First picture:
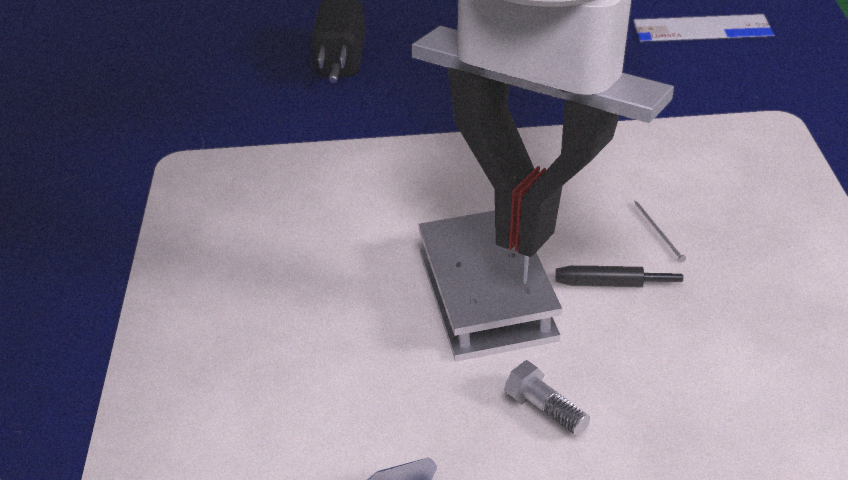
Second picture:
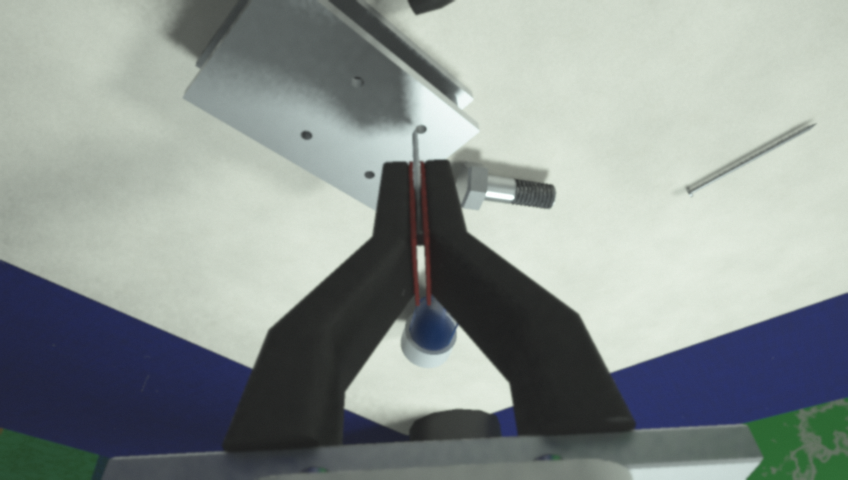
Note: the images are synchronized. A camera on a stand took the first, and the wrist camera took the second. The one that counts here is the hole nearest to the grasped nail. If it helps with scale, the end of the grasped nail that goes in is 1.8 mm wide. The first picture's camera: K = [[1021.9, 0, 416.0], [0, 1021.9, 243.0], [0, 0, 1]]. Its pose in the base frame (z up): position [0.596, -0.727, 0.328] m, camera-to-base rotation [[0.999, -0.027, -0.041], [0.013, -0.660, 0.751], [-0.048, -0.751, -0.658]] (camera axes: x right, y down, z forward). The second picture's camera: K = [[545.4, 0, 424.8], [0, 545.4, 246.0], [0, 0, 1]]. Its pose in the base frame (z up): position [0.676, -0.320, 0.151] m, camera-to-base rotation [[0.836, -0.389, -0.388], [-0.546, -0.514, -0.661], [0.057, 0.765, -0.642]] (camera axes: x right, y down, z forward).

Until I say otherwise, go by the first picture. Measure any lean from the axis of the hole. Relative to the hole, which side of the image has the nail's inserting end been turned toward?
Left

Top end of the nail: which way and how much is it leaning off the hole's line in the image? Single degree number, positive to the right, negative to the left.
2°

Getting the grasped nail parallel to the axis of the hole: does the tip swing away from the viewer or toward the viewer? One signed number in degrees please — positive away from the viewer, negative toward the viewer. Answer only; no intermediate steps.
6

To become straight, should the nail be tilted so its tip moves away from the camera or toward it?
It should be tilted so its tip moves away from the camera.

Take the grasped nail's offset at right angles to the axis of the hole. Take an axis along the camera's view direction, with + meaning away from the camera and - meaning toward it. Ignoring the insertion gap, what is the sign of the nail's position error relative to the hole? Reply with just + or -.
+

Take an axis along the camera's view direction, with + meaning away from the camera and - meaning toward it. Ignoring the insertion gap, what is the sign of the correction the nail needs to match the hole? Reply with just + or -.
-

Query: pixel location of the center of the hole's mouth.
[527, 291]

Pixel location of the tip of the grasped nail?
[524, 285]

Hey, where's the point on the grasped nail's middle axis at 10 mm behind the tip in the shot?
[526, 266]

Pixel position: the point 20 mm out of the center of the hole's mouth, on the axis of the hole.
[528, 256]

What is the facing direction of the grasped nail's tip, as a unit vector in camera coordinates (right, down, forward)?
[0.00, 0.81, 0.58]

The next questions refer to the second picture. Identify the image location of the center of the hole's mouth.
[421, 129]

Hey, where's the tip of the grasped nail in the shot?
[414, 130]

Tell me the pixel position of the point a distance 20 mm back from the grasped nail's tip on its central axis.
[416, 170]

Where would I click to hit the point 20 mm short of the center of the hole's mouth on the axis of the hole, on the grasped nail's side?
[424, 175]

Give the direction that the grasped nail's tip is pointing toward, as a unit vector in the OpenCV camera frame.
[-0.04, -0.69, 0.72]

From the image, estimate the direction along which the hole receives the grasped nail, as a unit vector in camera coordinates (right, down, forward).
[-0.06, -0.76, 0.64]

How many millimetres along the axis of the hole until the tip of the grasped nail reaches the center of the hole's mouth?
2 mm

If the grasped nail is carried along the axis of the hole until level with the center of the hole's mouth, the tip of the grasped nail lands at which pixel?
[414, 126]

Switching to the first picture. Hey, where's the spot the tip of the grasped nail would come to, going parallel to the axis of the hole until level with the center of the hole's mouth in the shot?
[524, 288]
